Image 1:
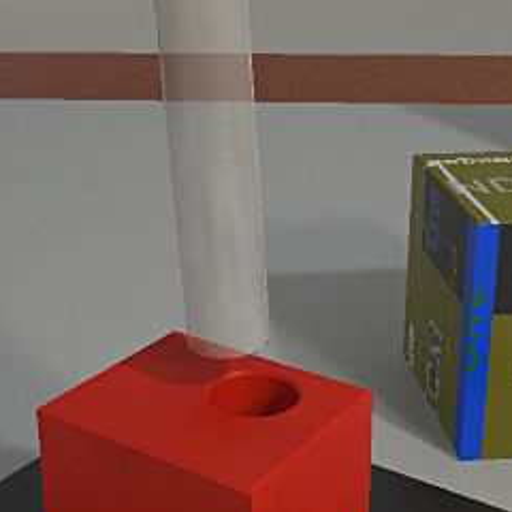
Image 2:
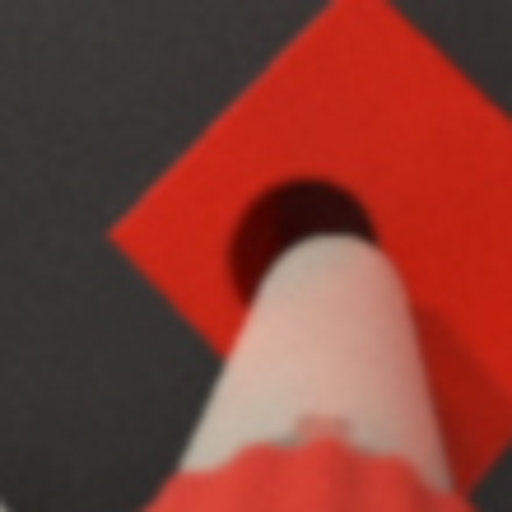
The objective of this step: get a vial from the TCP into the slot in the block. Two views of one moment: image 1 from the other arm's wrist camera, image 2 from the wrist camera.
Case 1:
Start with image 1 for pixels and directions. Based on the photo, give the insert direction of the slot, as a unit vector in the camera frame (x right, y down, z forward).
[0.01, 0.94, 0.34]
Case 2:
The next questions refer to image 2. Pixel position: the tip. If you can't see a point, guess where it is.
(332, 313)
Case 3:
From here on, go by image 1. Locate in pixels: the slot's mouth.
(253, 392)
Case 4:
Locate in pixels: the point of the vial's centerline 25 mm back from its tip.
(220, 240)
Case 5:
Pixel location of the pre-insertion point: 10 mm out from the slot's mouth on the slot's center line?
(253, 352)
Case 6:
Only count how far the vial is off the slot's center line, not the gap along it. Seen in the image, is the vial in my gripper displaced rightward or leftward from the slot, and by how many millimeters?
Leftward, 5 mm
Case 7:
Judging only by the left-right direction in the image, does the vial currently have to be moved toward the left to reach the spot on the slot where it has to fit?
No
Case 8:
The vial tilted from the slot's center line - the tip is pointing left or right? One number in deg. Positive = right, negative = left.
4
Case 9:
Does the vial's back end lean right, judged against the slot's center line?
No
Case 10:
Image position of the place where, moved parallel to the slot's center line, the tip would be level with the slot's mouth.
(229, 383)
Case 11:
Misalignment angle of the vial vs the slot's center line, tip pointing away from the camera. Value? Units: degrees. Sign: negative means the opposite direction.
0
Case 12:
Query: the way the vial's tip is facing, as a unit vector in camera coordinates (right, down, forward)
[0.07, 0.94, 0.35]
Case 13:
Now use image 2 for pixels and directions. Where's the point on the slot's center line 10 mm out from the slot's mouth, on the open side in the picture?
(296, 270)
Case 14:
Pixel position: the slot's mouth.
(304, 259)
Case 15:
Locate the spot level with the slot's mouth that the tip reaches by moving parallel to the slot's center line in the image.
(338, 299)
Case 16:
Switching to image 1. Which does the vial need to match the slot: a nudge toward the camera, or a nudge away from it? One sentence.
It needs a nudge toward the camera.
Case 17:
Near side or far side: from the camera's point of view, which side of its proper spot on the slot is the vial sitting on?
Far side
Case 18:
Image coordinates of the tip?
(229, 342)
